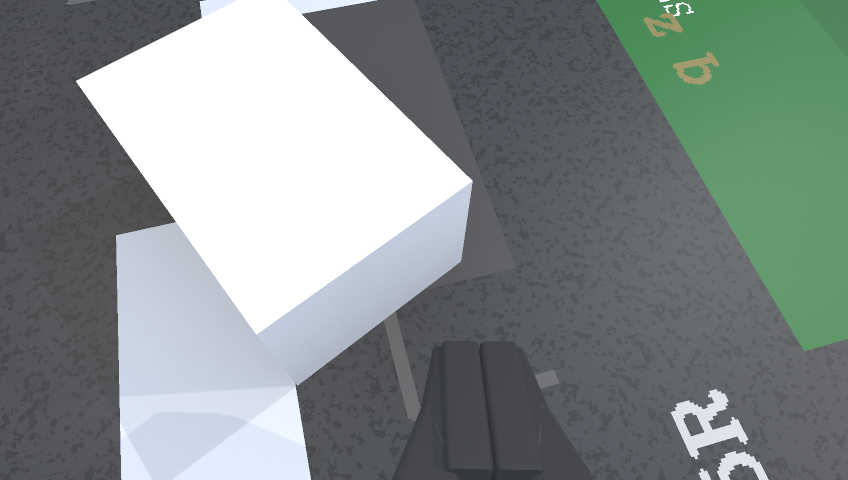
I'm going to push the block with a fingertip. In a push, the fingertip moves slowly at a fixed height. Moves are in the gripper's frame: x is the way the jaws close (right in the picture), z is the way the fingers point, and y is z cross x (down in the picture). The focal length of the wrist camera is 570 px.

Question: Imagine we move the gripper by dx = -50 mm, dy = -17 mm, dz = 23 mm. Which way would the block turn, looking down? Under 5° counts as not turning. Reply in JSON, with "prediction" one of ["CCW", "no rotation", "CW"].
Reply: {"prediction": "CW"}
